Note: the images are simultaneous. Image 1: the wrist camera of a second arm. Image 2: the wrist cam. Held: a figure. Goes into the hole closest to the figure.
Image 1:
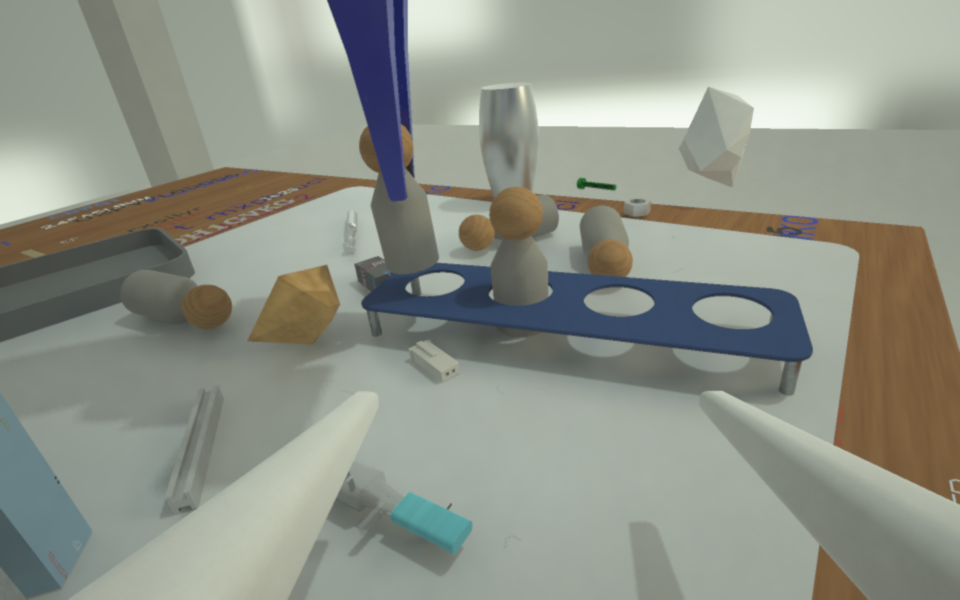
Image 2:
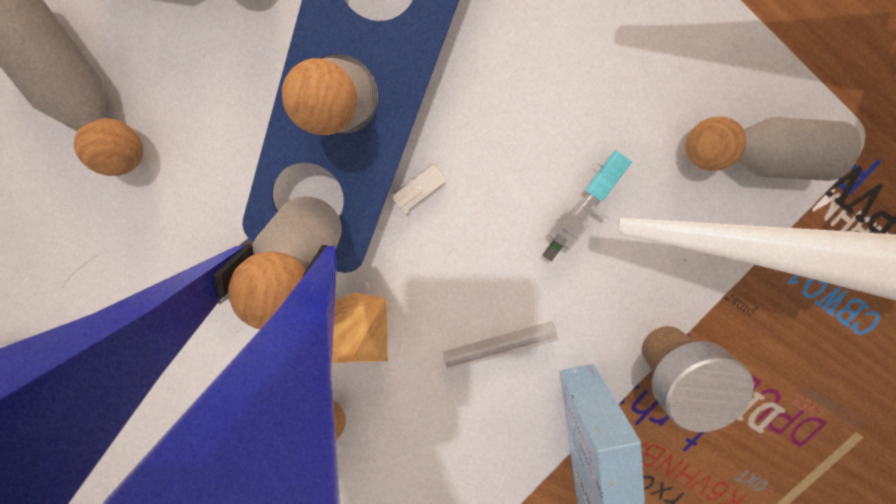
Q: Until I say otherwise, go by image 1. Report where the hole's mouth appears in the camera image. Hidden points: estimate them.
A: (434, 282)
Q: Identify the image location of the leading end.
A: (413, 262)
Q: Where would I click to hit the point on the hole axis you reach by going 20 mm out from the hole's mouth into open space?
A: (429, 243)
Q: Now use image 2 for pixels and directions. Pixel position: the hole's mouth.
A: (307, 198)
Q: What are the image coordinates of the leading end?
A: (309, 226)
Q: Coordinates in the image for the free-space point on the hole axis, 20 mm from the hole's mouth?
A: (295, 210)
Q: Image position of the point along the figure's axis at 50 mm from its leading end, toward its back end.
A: (275, 284)
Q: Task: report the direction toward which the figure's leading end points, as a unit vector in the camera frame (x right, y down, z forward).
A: [-0.07, -0.39, 0.92]
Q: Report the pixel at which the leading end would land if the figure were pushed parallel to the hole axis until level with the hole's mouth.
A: (316, 218)
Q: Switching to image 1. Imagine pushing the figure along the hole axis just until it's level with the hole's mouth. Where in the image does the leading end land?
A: (416, 286)
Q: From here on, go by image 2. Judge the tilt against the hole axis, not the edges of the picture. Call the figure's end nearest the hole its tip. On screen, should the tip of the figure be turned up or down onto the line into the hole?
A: down
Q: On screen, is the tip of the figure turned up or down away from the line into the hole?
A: up
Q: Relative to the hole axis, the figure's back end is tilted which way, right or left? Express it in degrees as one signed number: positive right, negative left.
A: 1
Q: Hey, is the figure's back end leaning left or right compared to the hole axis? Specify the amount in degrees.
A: right, 1°
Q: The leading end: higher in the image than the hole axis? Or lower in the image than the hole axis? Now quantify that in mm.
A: lower, 8.5 mm
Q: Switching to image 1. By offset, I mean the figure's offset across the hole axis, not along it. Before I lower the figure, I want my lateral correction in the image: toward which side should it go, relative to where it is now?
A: The right.
